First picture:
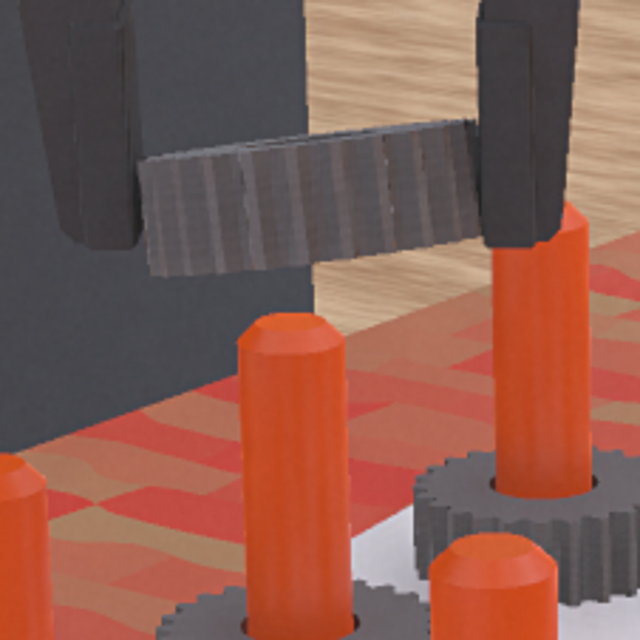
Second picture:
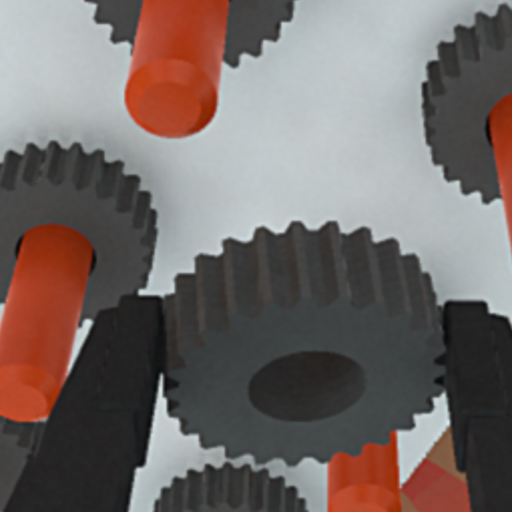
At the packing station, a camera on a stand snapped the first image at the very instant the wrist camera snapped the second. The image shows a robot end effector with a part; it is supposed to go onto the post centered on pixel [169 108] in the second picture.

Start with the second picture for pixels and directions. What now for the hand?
Swing the part's tail end 7° left and 10° closer to the camera, pivoting on its leading end. Move the part 0.0174 m left and 0.0109 m closer to the camera. Then push it straight on.

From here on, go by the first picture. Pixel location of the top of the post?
(492, 546)

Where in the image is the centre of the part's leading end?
(320, 253)

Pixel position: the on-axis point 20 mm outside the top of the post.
(488, 334)

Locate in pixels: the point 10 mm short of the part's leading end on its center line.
(307, 145)

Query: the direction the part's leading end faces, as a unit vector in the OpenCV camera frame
[0.12, 0.99, 0.08]

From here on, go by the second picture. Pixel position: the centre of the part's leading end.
(298, 313)

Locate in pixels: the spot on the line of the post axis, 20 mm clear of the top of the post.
(154, 203)

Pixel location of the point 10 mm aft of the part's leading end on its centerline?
(306, 383)

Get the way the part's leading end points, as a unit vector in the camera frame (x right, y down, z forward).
[-0.10, -0.74, 0.66]

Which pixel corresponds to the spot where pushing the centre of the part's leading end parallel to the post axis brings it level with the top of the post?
(300, 191)

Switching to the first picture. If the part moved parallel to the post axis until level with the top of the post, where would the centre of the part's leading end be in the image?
(328, 503)

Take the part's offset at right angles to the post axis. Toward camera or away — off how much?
13.8 mm away from the camera.

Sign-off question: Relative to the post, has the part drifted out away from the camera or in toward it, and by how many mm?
Out away from the camera, 13.8 mm
